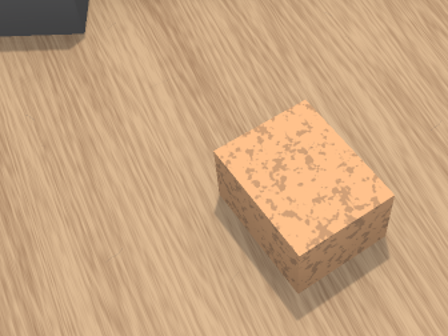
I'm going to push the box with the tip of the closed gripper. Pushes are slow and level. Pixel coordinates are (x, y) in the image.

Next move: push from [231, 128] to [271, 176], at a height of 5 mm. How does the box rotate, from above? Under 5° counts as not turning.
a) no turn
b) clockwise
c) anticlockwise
a
